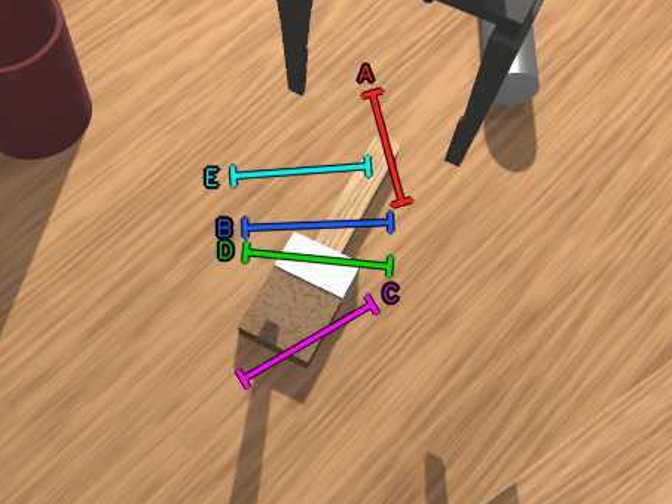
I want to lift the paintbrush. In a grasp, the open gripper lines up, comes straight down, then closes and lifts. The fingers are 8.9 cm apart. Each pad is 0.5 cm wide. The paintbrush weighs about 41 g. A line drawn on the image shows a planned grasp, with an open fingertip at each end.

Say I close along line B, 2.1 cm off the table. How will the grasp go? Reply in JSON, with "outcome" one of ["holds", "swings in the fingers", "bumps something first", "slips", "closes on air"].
{"outcome": "closes on air"}
